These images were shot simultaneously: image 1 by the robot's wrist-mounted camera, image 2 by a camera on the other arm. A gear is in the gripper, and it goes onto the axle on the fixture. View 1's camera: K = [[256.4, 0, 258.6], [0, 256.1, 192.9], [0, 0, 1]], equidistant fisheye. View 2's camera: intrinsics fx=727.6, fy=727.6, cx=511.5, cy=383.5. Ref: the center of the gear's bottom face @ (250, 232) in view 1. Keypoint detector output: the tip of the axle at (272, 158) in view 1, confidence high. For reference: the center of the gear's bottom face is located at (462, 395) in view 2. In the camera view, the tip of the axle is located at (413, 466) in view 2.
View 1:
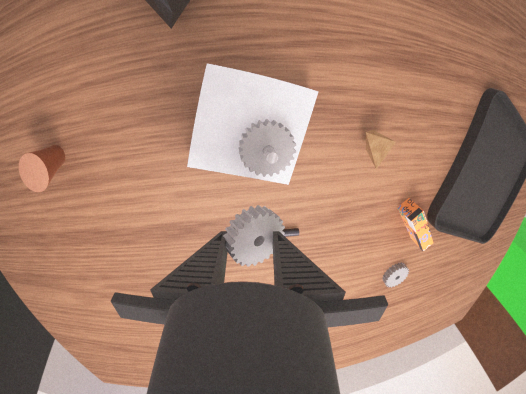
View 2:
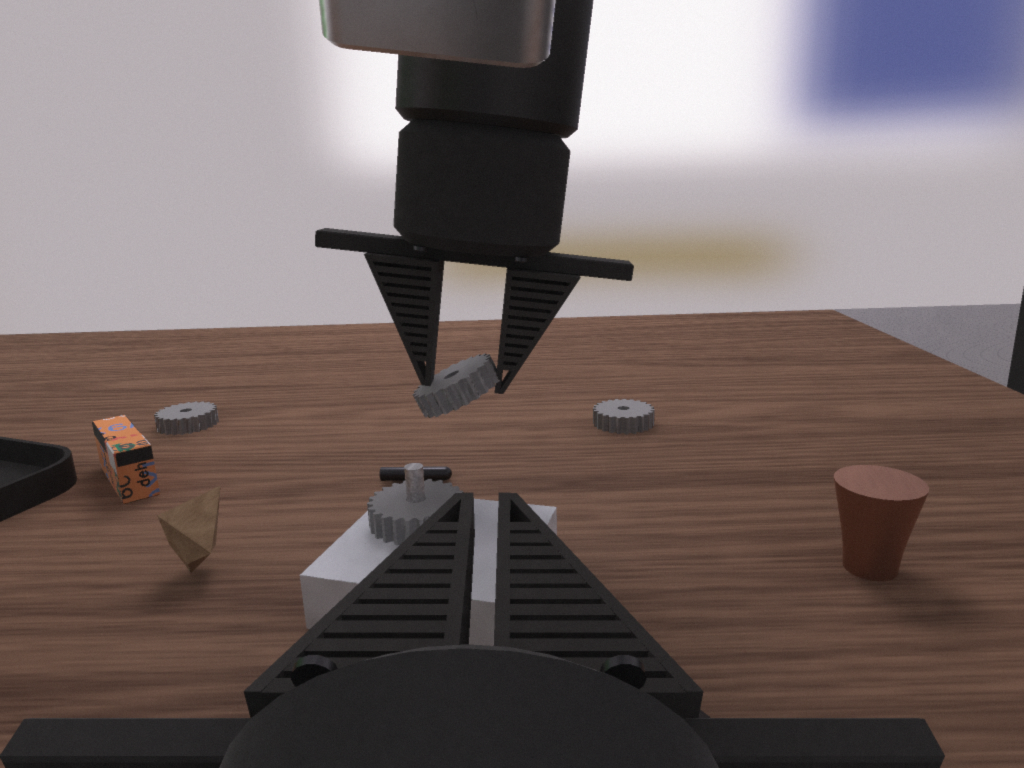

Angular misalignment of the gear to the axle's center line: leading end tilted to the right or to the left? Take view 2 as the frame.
right
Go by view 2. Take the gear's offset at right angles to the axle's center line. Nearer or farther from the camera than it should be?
farther
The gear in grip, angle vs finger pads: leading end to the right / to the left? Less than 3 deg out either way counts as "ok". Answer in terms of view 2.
right
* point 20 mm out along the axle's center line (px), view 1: (280, 173)
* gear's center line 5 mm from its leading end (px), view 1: (255, 237)
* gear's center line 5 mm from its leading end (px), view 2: (456, 383)
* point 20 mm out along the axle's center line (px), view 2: (409, 410)
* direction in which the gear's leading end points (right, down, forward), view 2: [0.44, 0.86, 0.26]
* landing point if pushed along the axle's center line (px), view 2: (463, 428)
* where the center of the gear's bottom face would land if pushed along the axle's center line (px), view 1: (248, 218)
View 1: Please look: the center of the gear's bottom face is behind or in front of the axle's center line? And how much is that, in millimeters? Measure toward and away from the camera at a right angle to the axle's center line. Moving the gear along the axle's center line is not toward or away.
behind, 33 mm
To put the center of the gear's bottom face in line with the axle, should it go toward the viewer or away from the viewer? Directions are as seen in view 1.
toward
